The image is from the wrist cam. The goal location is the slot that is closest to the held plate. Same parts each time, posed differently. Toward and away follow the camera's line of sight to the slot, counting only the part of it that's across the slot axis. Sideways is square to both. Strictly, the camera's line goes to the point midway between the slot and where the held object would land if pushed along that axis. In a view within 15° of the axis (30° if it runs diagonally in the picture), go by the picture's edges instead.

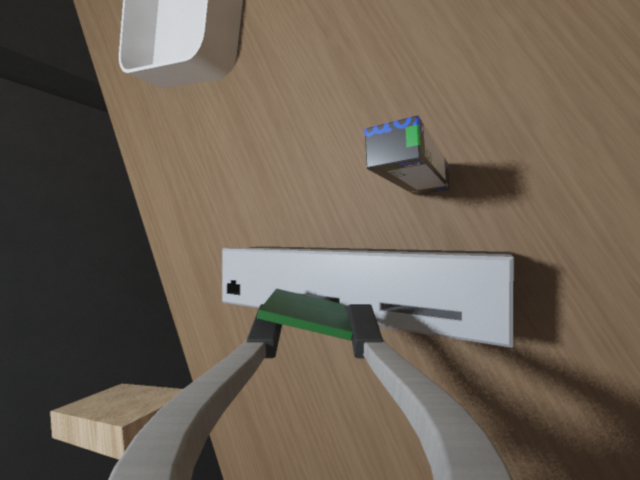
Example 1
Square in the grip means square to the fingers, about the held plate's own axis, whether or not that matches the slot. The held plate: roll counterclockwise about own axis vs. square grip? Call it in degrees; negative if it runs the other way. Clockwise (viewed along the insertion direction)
-14
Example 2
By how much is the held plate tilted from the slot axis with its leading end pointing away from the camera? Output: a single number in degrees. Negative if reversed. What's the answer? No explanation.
28
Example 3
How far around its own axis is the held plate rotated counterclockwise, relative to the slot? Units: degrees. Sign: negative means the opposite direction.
-14
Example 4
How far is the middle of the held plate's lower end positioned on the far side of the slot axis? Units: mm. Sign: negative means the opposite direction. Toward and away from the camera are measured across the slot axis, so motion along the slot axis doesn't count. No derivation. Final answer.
-6.0
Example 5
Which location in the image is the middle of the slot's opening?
(309, 298)

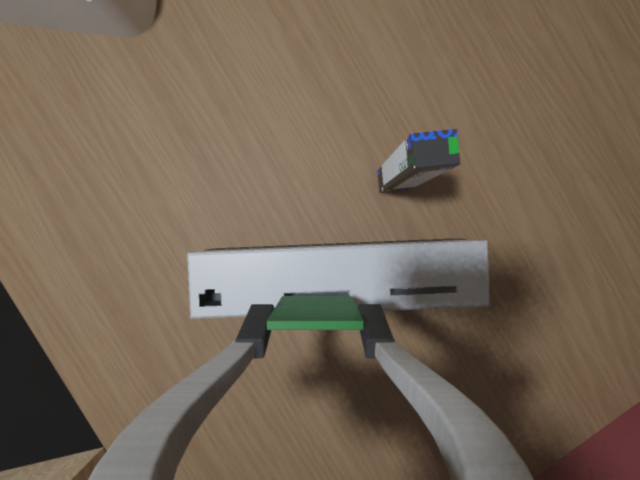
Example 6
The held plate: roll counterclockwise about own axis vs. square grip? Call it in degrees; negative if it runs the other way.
0
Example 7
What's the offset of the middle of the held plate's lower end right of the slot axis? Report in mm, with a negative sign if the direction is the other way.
-0.1
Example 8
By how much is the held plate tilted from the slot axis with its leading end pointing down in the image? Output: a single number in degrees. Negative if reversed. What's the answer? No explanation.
0
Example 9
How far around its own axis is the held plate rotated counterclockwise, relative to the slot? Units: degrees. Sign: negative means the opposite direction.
-2
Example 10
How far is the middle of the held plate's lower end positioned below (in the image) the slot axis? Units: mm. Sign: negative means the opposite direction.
0.1
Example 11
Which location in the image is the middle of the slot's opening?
(316, 295)

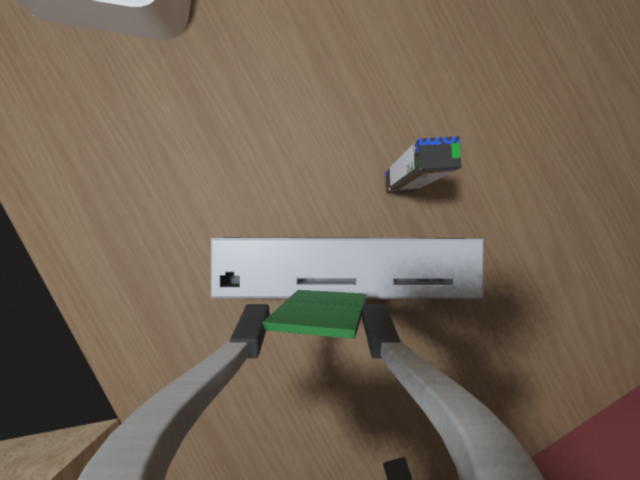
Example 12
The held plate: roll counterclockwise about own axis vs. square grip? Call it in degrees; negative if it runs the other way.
1
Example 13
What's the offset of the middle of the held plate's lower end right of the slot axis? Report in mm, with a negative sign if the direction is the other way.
1.7
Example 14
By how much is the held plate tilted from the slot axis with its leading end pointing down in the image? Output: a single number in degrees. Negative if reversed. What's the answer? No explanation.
-7
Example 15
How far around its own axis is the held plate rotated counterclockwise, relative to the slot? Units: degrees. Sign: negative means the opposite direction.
0
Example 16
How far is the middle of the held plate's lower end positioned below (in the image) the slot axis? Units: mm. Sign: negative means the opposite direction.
2.6
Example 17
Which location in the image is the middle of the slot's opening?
(326, 281)

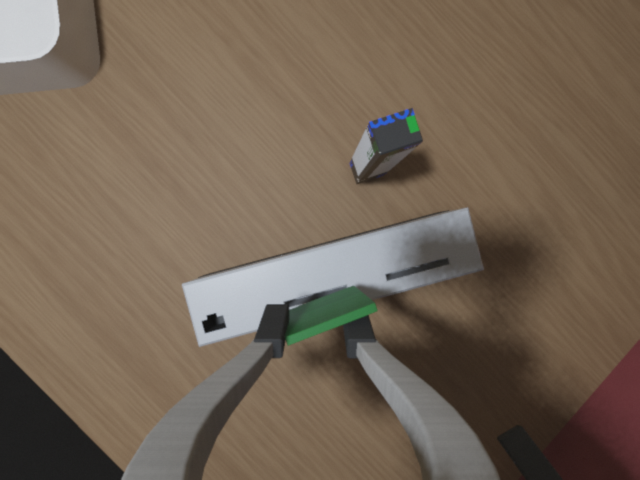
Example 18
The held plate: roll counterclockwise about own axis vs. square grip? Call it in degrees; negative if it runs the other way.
20
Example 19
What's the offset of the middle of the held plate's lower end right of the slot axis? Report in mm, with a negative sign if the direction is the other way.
3.0
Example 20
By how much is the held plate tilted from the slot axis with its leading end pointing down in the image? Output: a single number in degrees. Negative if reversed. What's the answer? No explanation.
1
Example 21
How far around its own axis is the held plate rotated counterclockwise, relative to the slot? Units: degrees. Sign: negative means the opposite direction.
5
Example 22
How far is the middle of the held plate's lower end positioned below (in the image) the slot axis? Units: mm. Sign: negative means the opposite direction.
-0.5
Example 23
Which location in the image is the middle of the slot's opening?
(316, 296)

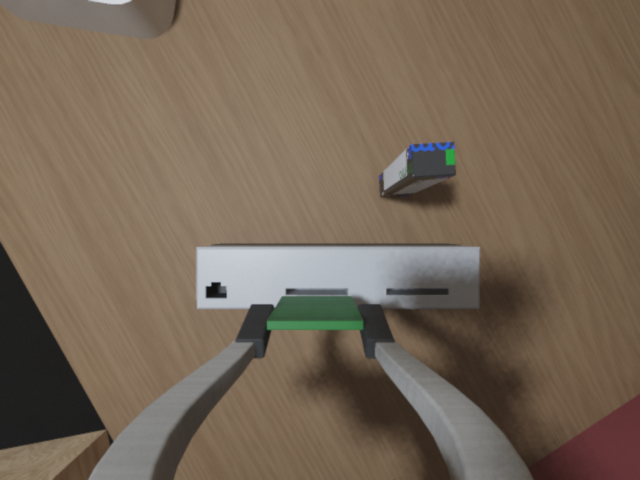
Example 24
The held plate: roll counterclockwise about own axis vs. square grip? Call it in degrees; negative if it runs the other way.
0
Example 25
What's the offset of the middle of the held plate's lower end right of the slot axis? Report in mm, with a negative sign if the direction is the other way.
0.0
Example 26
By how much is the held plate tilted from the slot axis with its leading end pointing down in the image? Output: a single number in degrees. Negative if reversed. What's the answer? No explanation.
0
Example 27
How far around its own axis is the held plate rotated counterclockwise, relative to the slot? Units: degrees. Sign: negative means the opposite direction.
0
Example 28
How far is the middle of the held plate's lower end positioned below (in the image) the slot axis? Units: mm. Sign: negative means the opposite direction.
0.0
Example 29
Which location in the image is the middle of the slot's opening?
(316, 292)

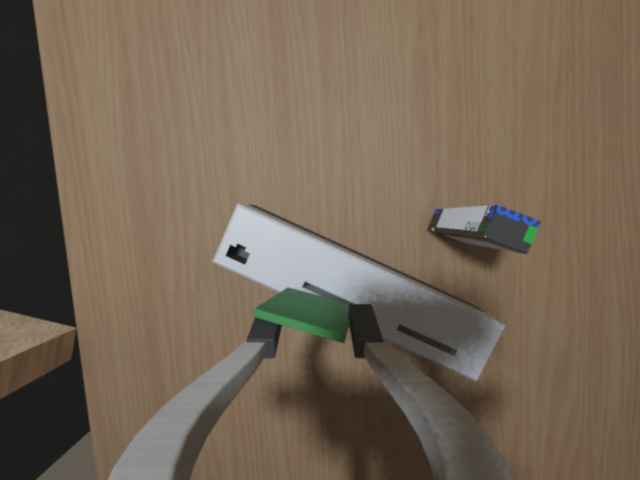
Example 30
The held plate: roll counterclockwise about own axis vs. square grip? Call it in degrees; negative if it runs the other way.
-13
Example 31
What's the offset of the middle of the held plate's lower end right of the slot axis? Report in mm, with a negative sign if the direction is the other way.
-6.7
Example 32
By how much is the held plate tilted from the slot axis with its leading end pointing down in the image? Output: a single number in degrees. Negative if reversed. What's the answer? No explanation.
3
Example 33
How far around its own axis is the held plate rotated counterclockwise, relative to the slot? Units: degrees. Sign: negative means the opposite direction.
12
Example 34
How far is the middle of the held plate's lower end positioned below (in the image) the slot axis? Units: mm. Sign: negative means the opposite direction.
-3.1
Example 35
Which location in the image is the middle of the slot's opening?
(332, 297)

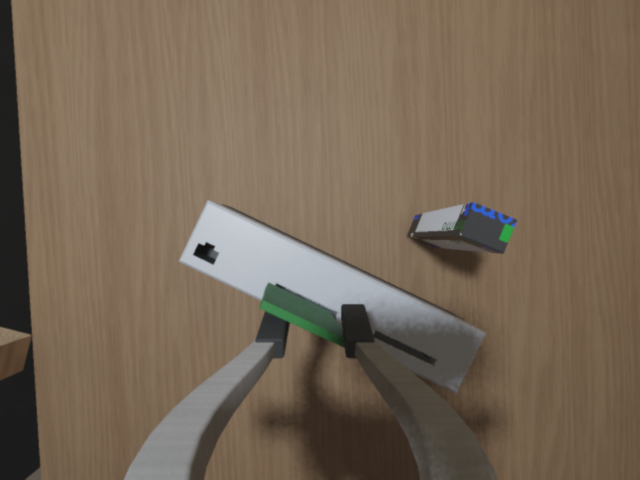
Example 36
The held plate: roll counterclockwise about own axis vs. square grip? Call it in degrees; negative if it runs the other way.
-27
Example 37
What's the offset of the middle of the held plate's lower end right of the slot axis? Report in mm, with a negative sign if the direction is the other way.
-3.6
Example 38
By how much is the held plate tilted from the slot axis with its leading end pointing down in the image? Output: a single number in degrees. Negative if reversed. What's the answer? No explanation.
0
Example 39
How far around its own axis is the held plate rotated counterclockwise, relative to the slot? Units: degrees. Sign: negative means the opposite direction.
-1
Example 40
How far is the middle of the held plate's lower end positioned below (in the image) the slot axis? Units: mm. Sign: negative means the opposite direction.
-1.8
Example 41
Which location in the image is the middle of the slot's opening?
(305, 301)

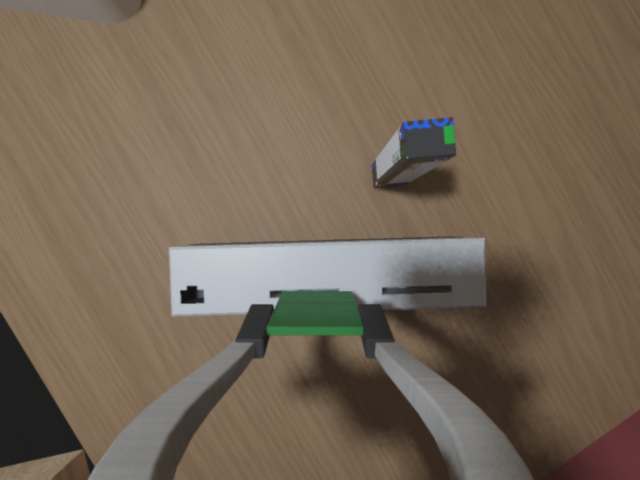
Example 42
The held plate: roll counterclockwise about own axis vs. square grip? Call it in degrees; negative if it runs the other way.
0
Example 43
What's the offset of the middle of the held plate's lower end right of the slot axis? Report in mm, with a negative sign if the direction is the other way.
6.3
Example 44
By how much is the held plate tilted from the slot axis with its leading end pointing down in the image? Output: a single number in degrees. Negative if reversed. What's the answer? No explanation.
-7
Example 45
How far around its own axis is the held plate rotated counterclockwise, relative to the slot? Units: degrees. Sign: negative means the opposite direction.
-2
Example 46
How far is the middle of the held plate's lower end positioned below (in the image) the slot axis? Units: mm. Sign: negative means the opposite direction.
-0.1
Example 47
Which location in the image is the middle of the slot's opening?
(304, 293)
